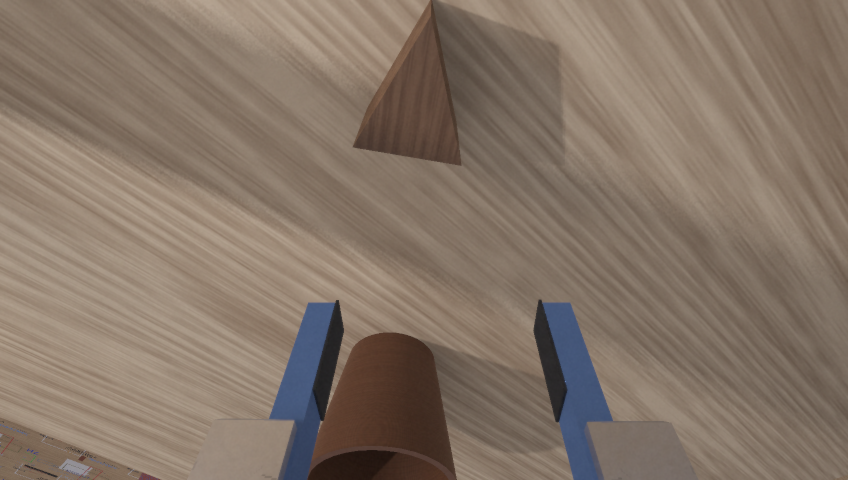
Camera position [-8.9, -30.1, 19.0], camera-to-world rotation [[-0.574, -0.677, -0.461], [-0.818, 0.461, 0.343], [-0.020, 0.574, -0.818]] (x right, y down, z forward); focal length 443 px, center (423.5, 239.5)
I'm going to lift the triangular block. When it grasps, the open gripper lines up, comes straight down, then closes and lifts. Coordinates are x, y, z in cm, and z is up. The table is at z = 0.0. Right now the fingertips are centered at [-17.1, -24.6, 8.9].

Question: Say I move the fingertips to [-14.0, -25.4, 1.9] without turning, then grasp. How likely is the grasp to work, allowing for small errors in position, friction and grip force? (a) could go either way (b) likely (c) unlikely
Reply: a

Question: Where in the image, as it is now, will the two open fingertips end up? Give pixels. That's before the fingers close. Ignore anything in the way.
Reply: [334, 137] and [484, 136]

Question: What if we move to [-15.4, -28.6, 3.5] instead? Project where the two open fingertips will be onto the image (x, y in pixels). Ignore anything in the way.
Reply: [417, 138] and [584, 136]

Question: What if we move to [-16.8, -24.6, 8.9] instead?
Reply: [334, 309] and [530, 308]
